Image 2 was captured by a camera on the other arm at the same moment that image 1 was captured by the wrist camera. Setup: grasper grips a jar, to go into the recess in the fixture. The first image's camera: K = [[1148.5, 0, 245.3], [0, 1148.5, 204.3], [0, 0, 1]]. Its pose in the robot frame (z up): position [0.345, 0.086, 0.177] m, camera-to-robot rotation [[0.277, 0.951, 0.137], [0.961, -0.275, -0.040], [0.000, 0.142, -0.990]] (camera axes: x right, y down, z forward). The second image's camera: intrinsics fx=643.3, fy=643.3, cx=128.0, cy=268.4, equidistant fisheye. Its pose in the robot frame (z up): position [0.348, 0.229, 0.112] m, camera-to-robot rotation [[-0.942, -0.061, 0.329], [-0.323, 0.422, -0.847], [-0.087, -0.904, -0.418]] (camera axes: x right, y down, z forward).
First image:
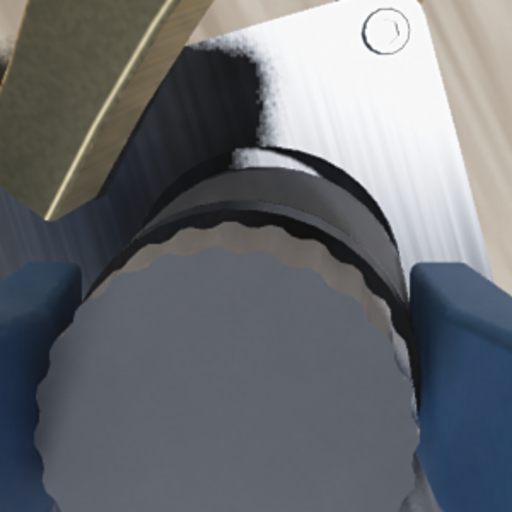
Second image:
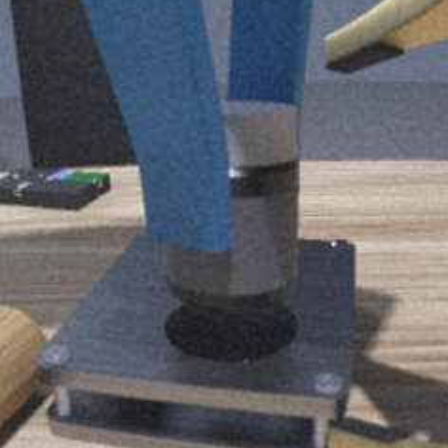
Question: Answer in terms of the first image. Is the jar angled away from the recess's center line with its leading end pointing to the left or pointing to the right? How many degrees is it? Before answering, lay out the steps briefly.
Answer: Leading end at (267, 300)
30 mm back along its center line: (244, 373)
If it were straight, that would be at (273, 367)
The difference has a component of 29.0 px to the left
At about 9.91 px/mm, that's 29.0 / 9.91 = 2.9 mm
Its tail end leans asin(2.9 / 30) = 6° that way, so its leading end points to the right
Answer: Right, 6°
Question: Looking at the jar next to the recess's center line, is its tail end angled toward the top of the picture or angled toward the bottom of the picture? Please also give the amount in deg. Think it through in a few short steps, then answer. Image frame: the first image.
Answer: Leading end at (267, 300)
30 mm back along its center line: (244, 373)
If it were straight, that would be at (273, 367)
The difference has a component of 5.6 px toward the bottom of the picture
At about 9.6 px/mm, that's 5.6 / 9.6 = 0.6 mm
Its tail end leans asin(0.6 / 30) = 1° that way, so its leading end points toward the top of the picture
Answer: Down, 1°
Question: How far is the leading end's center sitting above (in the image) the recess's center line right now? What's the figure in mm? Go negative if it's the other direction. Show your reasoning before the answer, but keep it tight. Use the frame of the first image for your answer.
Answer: Leading end at (267, 300), recess at (265, 282)
Gap along the axis ≈ 11.0 mm
Pushed straight in, it lands at (266, 282)
Its miss has a component of 0.6 px toward the bottom of the picture
Scale that way ≈ 7.2 px/mm
Offset = 0.6 / 7.2 = 0.1 mm
Answer: -0.1
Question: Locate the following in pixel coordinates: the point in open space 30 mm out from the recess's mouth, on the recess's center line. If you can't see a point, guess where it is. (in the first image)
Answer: (270, 338)
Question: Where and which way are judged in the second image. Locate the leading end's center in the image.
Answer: (230, 289)
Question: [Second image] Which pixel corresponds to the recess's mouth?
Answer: (231, 324)
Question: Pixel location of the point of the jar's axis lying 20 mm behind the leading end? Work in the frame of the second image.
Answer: (230, 216)
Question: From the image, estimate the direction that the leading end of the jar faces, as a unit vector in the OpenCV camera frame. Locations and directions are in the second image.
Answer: [0.05, 0.94, 0.33]
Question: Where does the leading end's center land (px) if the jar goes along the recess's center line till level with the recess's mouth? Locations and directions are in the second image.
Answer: (230, 324)
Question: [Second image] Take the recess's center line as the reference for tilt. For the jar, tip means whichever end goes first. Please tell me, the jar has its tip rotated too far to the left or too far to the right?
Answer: Too far to the left.
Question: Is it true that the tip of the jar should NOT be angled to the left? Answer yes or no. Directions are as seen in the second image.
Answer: yes
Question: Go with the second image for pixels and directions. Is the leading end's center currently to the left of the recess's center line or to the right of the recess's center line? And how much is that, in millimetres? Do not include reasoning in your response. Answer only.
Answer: Left, 0.1 mm
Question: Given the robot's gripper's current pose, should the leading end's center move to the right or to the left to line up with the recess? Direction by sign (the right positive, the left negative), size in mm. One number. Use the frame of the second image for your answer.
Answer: 0.1
